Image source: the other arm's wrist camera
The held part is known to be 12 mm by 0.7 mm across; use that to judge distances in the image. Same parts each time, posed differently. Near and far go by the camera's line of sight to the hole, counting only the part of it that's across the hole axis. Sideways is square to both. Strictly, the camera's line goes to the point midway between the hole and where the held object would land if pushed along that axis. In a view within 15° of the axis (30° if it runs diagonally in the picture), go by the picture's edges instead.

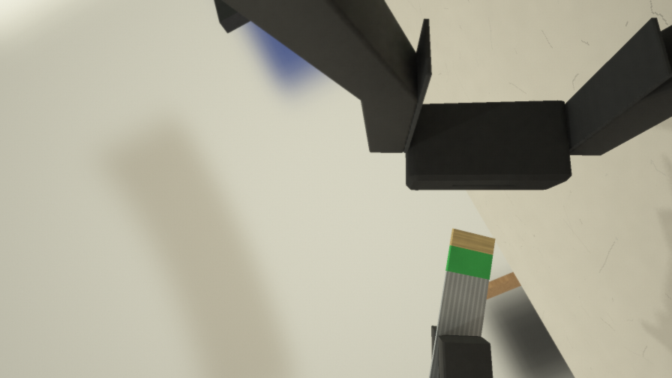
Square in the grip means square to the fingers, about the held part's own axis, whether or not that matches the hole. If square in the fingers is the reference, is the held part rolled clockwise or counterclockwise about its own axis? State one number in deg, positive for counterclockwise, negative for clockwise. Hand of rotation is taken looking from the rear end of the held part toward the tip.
-25

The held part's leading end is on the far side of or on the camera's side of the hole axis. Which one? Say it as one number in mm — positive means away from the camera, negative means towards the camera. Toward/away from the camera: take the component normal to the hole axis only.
13.4

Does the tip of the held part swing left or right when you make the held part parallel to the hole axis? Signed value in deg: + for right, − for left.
-11

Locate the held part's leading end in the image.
(474, 233)

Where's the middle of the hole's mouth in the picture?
(484, 185)

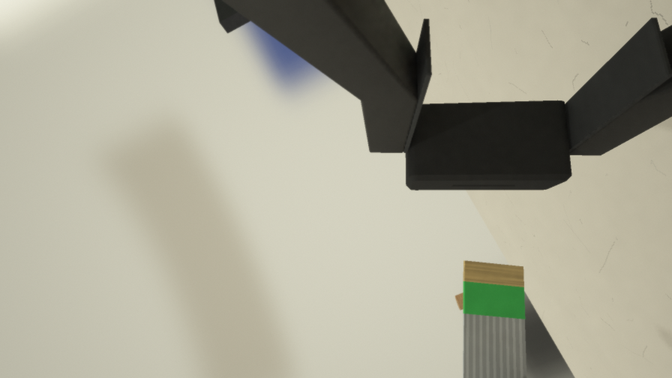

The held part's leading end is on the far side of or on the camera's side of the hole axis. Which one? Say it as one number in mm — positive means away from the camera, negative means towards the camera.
-1.2

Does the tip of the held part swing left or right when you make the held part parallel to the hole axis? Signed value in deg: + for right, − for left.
-2

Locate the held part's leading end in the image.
(493, 263)

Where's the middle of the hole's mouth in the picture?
(484, 185)

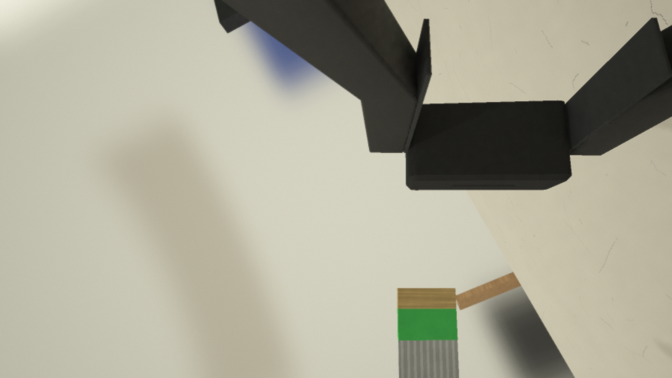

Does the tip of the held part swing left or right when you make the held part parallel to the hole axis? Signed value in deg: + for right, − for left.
0

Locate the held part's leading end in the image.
(426, 288)

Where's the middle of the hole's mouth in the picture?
(484, 185)

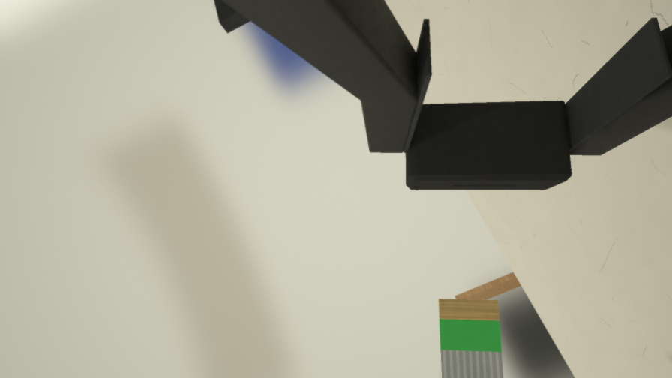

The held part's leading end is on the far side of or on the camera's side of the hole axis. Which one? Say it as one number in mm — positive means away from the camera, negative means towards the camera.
2.9

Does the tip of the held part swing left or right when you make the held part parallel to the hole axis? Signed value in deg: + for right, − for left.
1

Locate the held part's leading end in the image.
(467, 299)

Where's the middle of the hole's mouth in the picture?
(484, 185)

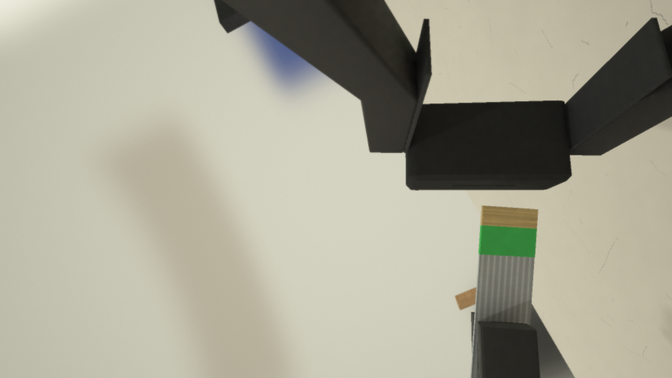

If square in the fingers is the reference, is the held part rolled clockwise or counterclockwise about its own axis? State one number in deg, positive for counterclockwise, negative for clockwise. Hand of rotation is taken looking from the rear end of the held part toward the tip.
-21

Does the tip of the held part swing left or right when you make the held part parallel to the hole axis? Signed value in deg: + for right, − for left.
-7

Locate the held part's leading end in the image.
(510, 207)

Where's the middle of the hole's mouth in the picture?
(484, 185)
